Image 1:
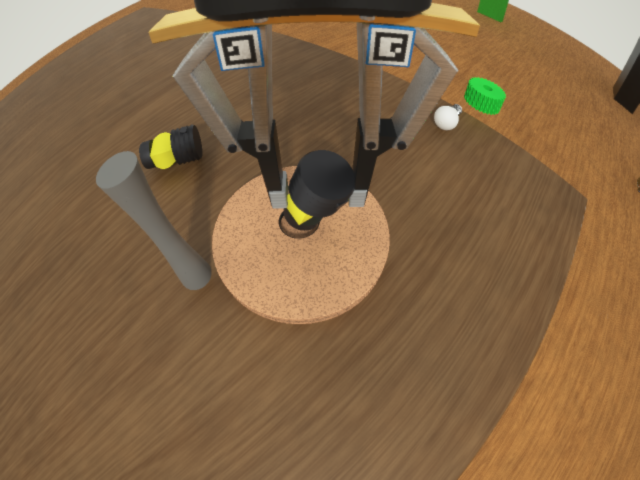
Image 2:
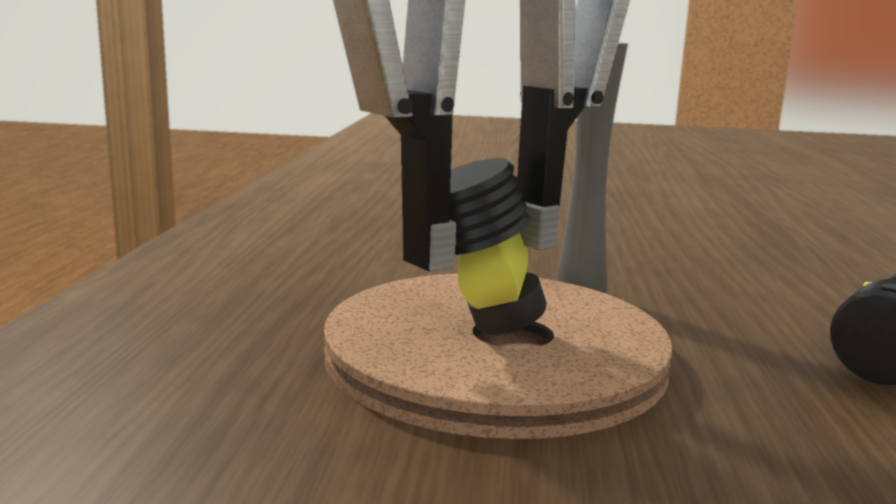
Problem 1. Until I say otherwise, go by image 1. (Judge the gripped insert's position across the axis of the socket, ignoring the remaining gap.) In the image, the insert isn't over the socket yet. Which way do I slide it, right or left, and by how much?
Left, 2 mm
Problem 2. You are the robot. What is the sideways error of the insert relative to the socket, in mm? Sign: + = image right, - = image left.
+2 mm
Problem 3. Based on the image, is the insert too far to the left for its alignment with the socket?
No
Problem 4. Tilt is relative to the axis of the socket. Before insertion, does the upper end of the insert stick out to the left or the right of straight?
right
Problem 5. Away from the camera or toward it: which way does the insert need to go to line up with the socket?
toward
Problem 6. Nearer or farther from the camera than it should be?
farther
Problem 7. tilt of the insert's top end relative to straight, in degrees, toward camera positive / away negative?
+12°
